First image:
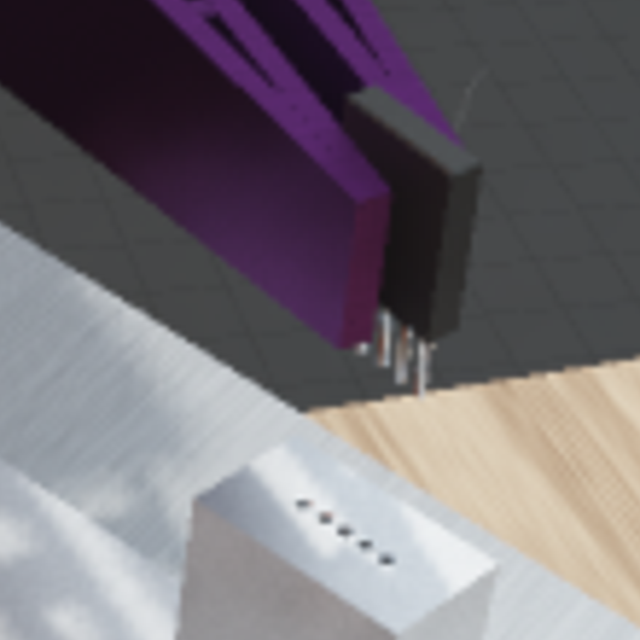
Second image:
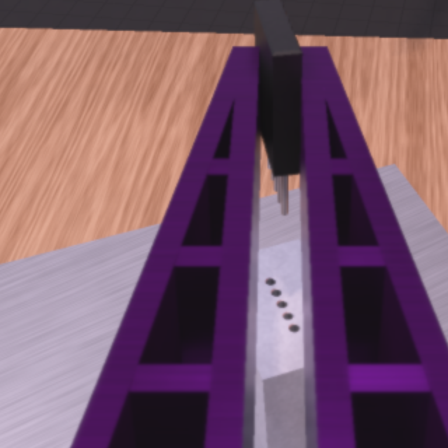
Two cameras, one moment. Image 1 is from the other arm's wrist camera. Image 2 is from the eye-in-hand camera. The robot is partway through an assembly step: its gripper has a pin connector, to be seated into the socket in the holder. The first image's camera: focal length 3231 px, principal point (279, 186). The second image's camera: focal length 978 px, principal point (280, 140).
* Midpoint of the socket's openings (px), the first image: (345, 530)
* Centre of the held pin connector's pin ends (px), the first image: (381, 364)
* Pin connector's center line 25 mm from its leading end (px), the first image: (413, 131)
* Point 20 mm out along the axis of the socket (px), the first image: (373, 357)
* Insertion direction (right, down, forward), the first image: [-0.11, 0.83, 0.55]
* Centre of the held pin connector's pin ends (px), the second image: (277, 189)
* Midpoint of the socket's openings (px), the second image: (282, 303)
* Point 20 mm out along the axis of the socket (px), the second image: (277, 198)
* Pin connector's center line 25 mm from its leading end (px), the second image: (277, 26)
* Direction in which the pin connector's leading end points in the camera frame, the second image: [0.00, 0.82, 0.58]
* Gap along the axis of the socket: 20.3 mm
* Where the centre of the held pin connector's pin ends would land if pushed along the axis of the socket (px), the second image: (282, 296)
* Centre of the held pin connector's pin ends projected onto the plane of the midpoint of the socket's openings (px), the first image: (352, 540)
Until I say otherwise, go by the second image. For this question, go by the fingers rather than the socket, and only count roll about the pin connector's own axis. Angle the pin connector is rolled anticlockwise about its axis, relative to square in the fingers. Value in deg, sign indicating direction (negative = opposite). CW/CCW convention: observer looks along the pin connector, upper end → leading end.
10
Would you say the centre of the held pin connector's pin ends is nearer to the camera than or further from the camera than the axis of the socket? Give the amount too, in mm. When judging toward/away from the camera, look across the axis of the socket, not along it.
Further, 1.4 mm
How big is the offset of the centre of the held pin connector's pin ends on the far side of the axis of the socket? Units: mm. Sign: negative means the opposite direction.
1.4
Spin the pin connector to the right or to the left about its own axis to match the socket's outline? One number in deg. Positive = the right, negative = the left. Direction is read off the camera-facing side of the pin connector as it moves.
9
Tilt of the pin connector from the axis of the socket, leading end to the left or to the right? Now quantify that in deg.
Left, 2°
